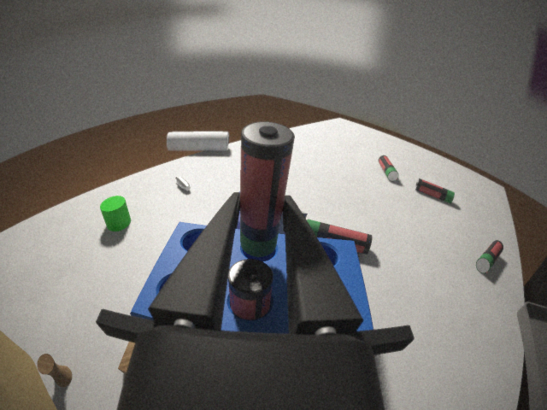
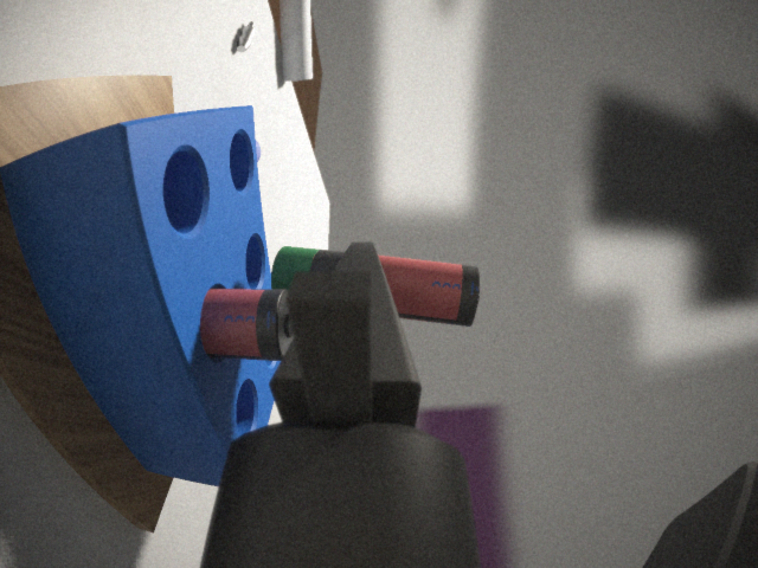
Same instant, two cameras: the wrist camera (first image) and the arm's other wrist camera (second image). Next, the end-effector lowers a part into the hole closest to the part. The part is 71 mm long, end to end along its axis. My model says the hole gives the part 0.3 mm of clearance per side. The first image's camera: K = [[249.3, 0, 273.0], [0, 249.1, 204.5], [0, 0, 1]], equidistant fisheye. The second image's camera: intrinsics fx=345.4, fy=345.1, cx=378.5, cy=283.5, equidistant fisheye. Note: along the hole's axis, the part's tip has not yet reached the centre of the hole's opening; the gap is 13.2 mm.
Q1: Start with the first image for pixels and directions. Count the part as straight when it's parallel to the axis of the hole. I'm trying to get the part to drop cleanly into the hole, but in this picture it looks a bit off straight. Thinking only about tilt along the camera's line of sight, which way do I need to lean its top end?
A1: Away from the camera

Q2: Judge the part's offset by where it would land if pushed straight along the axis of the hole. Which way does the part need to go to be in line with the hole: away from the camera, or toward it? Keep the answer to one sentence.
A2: It needs to go away from the camera.

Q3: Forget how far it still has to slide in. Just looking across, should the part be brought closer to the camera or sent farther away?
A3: farther away

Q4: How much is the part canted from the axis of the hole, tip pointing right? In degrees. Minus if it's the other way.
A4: -1
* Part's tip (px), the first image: (258, 242)
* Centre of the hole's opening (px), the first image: (259, 248)
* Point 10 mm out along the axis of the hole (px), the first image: (259, 236)
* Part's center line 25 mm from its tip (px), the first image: (261, 212)
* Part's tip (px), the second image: (282, 273)
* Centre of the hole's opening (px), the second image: (256, 263)
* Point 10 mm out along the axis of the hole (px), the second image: (279, 263)
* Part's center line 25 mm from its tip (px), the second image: (346, 281)
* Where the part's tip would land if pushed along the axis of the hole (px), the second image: (249, 274)
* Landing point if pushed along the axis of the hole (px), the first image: (257, 258)

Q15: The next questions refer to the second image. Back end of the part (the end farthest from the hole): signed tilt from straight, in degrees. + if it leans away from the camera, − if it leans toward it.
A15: -8°

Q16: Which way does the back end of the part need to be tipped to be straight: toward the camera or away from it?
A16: The back end needs to be tipped away from the camera.
